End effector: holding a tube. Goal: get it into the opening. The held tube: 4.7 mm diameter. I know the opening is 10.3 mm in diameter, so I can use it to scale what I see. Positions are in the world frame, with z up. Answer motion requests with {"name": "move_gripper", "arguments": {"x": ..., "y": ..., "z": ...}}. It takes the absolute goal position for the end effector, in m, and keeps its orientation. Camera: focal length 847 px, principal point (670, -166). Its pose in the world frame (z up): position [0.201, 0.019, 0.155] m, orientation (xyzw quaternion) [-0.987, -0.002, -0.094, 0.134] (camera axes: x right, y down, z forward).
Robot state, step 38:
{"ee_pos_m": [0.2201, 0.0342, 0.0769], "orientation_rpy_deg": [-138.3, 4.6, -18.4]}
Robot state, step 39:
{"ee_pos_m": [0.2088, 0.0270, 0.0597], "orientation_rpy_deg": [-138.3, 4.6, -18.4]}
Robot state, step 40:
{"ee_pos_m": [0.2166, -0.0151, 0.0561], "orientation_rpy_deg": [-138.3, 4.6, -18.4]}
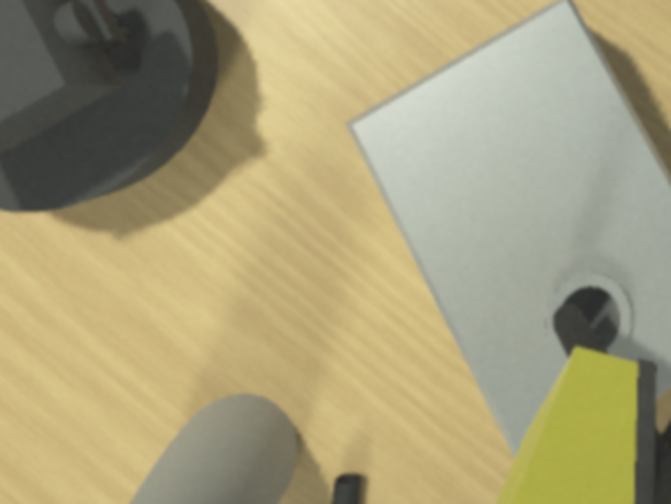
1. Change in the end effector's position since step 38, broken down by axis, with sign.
[-0.0035, -0.0493, -0.0208]
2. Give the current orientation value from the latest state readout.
[-138.3, 4.6, -18.4]
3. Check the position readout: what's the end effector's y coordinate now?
-0.0151 m
